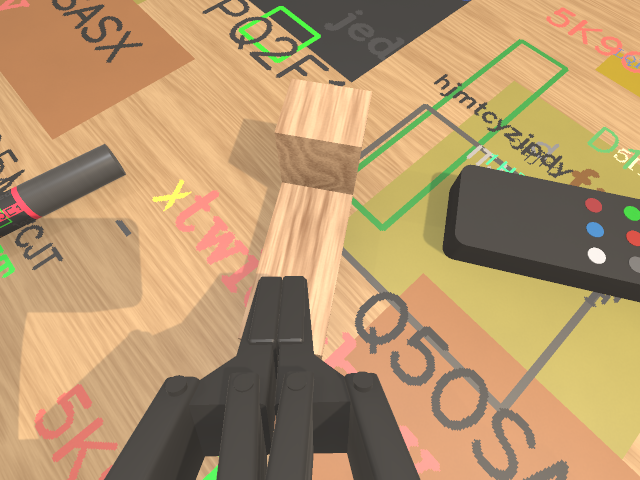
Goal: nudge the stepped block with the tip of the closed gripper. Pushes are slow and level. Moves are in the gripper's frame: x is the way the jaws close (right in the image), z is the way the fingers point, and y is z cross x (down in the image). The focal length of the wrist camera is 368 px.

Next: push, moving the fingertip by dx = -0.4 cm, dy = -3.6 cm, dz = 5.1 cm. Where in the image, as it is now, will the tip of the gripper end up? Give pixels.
(277, 152)

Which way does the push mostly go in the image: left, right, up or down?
up

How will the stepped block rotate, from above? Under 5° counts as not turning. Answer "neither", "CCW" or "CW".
CW

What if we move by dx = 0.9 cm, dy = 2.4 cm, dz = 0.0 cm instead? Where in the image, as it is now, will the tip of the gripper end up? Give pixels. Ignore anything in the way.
(312, 351)

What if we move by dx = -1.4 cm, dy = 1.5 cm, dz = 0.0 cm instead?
(248, 336)
